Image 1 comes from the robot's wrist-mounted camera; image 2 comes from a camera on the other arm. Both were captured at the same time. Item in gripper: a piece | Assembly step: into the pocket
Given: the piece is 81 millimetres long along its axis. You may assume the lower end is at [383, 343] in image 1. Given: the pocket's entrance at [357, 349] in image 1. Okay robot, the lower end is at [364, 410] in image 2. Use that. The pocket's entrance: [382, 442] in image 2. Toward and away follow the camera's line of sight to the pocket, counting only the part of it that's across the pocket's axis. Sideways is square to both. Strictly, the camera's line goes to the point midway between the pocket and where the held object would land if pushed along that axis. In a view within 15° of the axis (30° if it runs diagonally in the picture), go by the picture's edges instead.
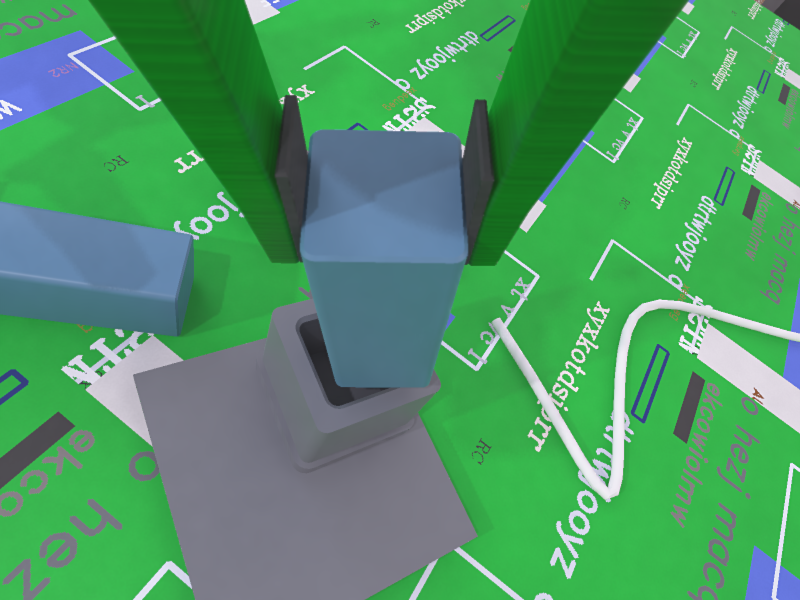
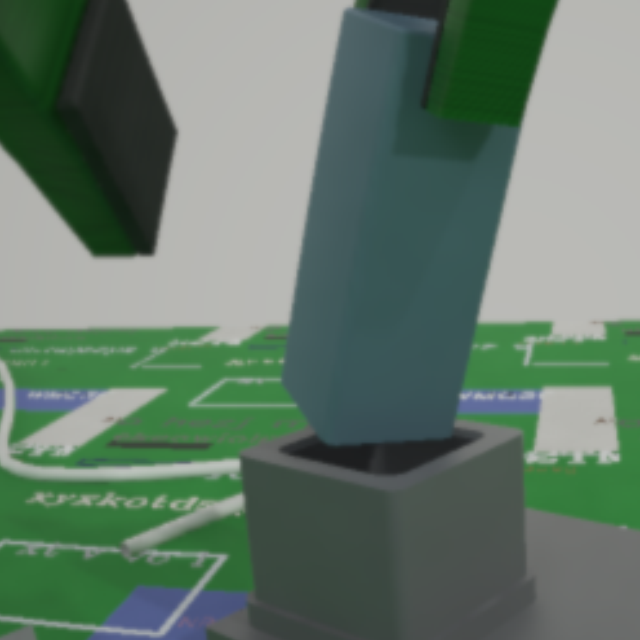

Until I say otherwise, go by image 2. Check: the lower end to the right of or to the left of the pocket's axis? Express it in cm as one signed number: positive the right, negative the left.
-0.33
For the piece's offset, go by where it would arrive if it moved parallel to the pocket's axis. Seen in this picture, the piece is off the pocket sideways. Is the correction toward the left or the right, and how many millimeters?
Toward the right, 3.3 mm
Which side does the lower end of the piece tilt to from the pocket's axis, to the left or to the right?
Left
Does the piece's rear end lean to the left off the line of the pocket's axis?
No
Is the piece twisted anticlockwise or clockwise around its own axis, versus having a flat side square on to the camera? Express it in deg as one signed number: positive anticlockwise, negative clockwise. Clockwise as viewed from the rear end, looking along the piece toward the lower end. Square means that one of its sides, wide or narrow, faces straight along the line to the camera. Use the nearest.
28
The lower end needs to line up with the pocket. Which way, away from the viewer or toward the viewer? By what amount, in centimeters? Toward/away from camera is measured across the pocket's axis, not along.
Toward, 0.62 cm
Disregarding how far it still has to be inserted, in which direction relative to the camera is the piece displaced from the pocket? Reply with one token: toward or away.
away
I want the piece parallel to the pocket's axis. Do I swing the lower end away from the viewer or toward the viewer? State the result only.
Toward
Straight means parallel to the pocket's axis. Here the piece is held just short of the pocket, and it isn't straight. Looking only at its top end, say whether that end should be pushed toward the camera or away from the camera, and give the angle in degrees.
Away from the camera, 12°
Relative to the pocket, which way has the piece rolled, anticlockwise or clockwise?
Clockwise
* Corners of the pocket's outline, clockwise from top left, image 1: [297, 322], [379, 300], [417, 376], [332, 407]
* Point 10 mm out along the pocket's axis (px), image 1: [365, 335]
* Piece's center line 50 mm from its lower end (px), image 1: [384, 268]
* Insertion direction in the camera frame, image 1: [-0.30, 0.51, 0.81]
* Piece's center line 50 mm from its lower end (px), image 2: [407, 181]
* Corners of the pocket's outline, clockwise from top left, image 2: [279, 450], [374, 415], [483, 434], [391, 475]
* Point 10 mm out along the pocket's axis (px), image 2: [379, 395]
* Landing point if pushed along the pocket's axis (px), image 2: [365, 434]
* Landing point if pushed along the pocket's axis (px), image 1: [378, 350]
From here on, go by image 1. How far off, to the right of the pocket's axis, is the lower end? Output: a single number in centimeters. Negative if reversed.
0.60
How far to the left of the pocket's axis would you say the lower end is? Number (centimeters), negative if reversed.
-0.60
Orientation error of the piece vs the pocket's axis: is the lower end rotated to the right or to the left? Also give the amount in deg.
Right, 11°
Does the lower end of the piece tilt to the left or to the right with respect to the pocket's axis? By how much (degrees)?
Right, 11°
